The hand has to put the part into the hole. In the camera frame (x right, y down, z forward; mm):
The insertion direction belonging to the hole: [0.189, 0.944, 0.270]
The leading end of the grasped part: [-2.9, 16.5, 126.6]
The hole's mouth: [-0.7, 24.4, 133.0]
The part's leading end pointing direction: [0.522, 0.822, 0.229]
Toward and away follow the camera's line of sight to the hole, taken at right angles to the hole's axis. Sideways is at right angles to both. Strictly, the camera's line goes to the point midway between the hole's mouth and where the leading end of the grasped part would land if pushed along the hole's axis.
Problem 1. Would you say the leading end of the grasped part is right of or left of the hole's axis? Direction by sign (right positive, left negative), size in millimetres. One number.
-0.8

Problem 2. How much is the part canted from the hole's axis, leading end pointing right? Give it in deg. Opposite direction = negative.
20

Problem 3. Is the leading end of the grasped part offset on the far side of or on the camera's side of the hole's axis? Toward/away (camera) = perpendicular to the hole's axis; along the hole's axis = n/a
camera's side

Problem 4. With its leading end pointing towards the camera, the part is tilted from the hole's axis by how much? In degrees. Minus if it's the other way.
3
